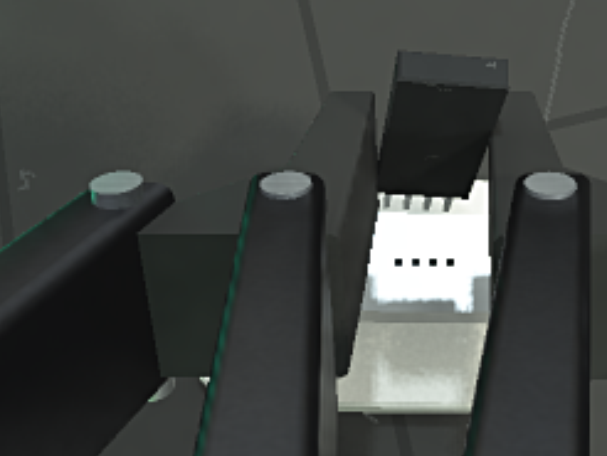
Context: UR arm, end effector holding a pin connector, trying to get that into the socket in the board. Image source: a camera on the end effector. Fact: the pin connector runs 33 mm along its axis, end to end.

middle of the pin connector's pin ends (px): x=416, y=207
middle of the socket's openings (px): x=424, y=261
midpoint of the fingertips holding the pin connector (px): x=432, y=151
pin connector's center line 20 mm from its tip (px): x=436, y=130
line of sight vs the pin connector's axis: 26°
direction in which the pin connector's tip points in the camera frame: [-0.15, 0.43, 0.89]
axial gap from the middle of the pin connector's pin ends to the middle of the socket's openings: 23.0 mm
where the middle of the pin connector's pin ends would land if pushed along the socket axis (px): x=424, y=256
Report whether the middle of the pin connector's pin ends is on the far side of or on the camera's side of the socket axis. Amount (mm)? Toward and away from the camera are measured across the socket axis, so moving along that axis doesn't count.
far side, 0.8 mm
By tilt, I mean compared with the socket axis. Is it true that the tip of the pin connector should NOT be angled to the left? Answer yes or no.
yes
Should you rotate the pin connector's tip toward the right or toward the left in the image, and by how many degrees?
Toward the right, 10°
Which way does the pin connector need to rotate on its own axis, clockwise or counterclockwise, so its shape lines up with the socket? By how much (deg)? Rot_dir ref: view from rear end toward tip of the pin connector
0°
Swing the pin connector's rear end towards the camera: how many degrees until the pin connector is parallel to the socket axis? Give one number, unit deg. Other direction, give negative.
+5
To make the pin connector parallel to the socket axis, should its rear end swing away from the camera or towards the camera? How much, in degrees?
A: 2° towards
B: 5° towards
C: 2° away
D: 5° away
B
